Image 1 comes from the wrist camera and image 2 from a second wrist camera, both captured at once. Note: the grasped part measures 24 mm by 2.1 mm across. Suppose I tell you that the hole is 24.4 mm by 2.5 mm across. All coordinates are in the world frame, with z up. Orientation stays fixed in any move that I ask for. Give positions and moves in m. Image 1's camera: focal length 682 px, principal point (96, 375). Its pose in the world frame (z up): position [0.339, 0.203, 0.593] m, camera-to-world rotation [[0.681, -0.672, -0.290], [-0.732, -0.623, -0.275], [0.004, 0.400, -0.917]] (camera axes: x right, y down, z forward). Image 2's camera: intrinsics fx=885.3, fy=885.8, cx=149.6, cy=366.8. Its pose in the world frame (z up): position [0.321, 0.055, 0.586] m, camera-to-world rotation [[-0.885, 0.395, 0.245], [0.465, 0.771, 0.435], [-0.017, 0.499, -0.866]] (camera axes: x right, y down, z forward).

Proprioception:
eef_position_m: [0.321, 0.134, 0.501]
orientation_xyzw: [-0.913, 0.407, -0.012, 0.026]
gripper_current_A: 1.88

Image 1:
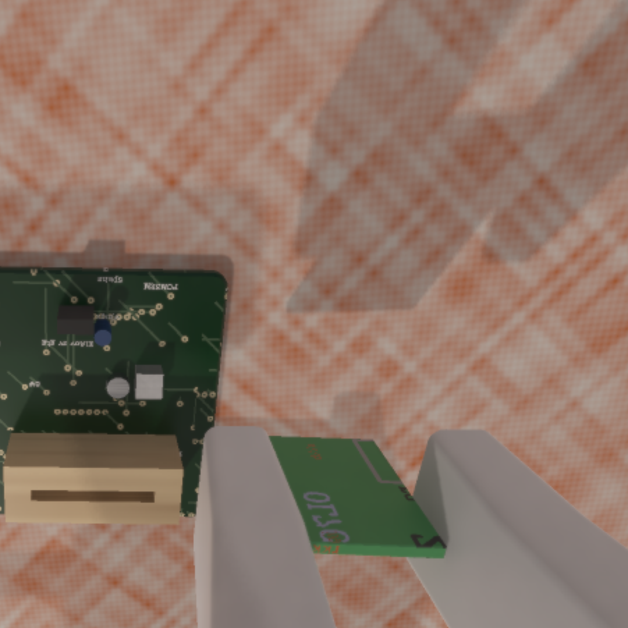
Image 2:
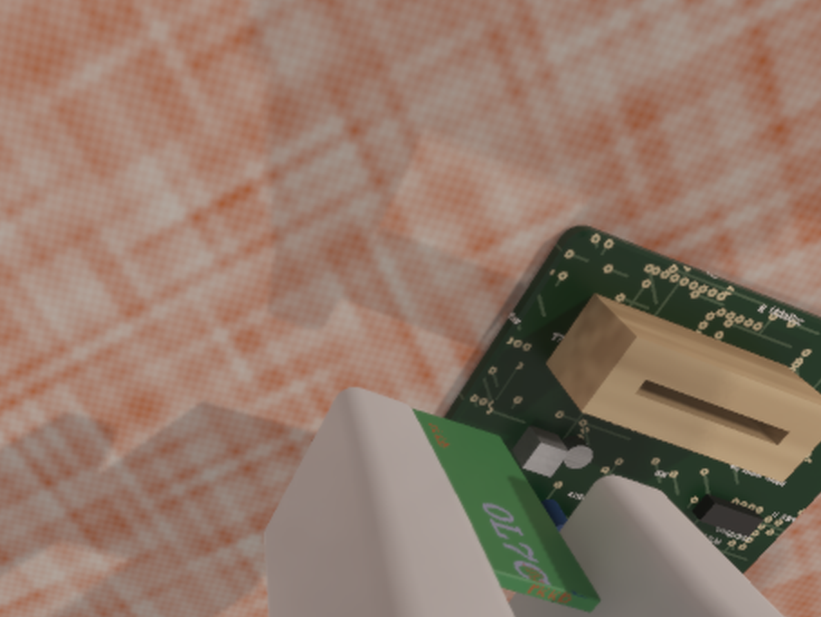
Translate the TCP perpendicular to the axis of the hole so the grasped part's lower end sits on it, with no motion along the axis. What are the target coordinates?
[0.284, 0.154, 0.501]
